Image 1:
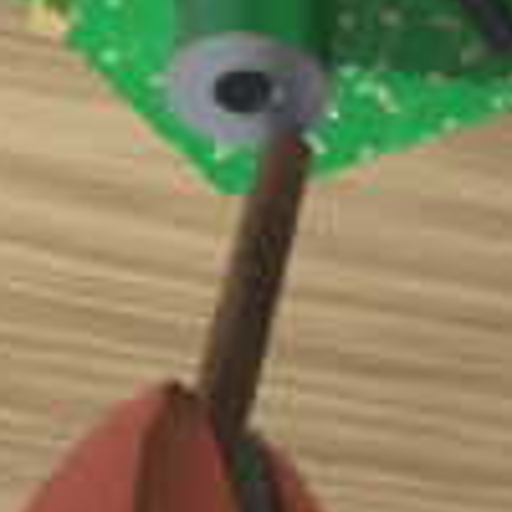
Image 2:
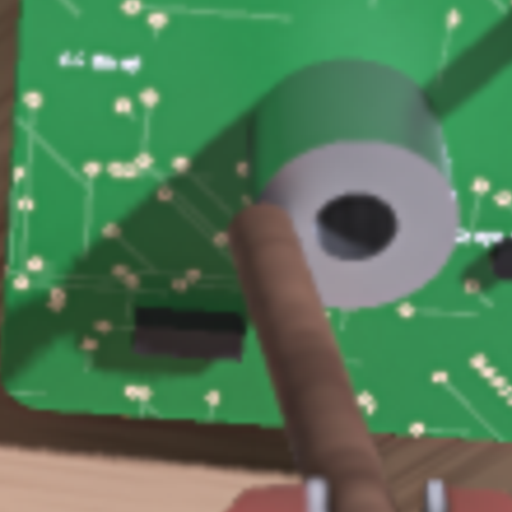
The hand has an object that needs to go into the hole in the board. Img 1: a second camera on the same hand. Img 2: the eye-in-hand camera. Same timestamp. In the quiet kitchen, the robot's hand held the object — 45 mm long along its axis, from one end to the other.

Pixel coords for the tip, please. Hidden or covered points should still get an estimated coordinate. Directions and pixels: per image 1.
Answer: (286,151)
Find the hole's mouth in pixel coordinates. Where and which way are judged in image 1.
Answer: (246,92)
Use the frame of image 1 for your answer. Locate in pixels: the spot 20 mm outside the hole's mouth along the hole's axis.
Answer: (229,266)
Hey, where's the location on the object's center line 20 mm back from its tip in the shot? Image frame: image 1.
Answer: (245,309)
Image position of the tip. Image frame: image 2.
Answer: (260,232)
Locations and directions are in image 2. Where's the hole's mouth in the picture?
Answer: (355,227)
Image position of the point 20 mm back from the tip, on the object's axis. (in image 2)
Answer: (314,393)
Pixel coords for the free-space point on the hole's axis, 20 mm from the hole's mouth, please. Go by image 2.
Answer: (377,396)
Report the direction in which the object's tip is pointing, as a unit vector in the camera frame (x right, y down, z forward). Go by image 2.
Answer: [-0.13, -0.51, 0.85]
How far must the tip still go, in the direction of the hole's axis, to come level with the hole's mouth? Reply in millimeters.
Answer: 2 mm
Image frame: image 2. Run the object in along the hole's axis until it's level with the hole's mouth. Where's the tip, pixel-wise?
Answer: (259,219)
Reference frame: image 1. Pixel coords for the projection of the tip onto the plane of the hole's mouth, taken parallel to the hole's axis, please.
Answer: (286,137)
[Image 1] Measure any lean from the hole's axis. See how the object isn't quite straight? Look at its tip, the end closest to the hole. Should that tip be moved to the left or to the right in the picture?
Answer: Left
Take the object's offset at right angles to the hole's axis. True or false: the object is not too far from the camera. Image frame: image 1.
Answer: False
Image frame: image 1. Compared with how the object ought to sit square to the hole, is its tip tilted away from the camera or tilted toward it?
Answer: Away from the camera
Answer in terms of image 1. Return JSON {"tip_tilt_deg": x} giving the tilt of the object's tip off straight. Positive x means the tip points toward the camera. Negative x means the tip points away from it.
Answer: {"tip_tilt_deg": -5}
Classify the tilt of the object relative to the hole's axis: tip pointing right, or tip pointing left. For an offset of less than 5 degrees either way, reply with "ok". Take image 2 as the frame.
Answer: left
